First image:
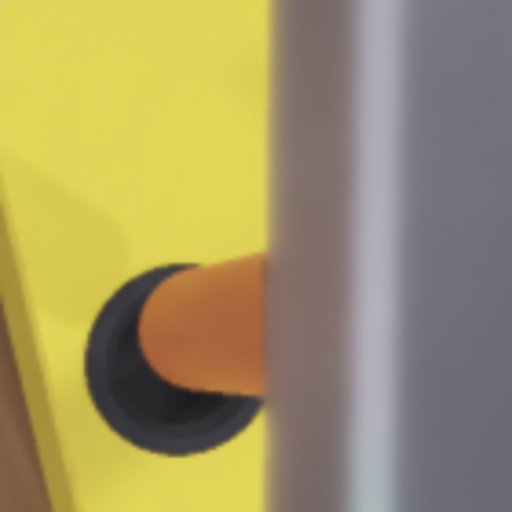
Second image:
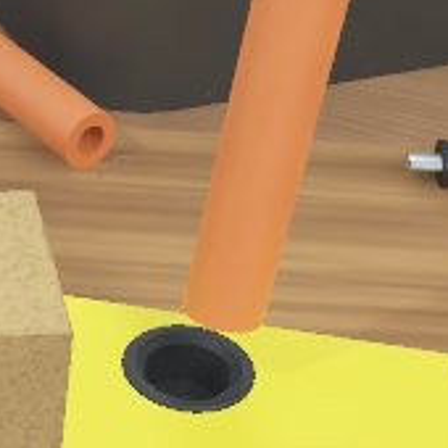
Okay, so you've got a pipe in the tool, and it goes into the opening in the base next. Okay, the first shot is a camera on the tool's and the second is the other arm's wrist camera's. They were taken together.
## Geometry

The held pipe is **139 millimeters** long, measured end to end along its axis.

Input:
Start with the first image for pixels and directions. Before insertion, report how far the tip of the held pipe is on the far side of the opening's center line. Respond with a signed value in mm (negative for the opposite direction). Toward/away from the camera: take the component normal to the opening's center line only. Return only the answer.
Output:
-2.2
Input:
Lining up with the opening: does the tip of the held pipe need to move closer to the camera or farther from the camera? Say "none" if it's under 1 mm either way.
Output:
Farther
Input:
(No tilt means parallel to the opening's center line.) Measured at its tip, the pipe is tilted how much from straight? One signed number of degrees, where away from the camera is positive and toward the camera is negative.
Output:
+9°
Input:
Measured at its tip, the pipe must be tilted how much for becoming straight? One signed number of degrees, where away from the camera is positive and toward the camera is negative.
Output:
-9°
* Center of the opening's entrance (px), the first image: [182, 360]
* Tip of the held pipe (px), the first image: [202, 328]
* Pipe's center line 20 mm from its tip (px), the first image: [233, 326]
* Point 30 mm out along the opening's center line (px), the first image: [268, 363]
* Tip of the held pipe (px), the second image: [222, 312]
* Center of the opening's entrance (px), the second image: [188, 364]
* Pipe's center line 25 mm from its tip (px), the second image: [252, 192]
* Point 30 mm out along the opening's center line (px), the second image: [210, 238]
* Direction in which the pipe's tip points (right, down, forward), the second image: [-0.12, 0.83, 0.54]
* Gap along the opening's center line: 13.2 mm
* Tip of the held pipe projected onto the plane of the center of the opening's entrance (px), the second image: [212, 365]
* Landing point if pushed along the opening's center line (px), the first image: [168, 328]
